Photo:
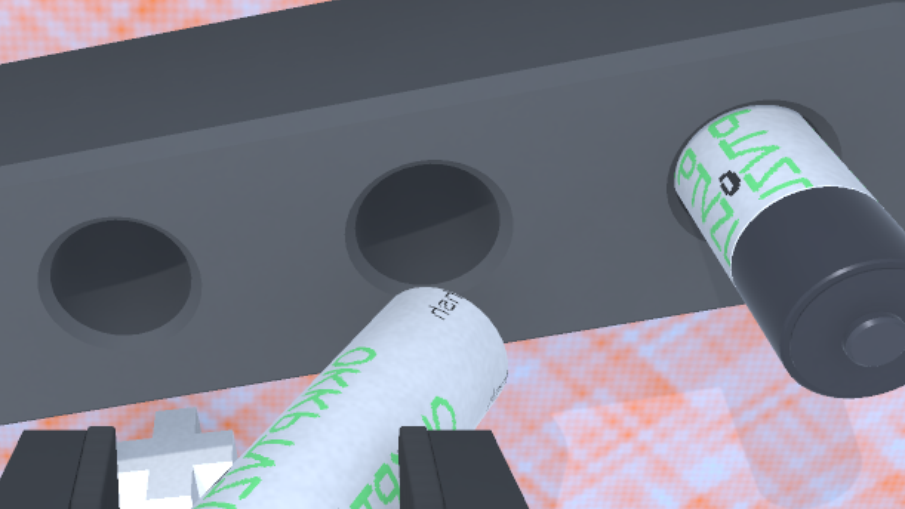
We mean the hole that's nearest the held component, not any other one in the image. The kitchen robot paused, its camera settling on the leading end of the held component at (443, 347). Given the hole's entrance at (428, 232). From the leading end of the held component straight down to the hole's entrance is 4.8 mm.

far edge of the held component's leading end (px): (450, 407)
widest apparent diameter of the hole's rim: 146 px
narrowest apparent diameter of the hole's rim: 120 px
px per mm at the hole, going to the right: 9.8
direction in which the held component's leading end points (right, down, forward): [0.53, -0.32, 0.78]
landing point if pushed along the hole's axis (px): (436, 318)

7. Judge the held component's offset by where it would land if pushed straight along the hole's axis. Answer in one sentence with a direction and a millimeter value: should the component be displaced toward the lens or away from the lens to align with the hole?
It should be displaced 11.1 mm toward the lens.

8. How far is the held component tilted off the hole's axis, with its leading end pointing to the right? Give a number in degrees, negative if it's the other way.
30.1

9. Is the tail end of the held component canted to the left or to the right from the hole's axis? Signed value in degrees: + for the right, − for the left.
-30.1

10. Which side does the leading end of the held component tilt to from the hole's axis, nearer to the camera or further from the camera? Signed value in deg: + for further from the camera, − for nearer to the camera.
13.6

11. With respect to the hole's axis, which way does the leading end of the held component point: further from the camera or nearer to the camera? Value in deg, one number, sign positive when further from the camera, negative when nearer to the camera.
13.6
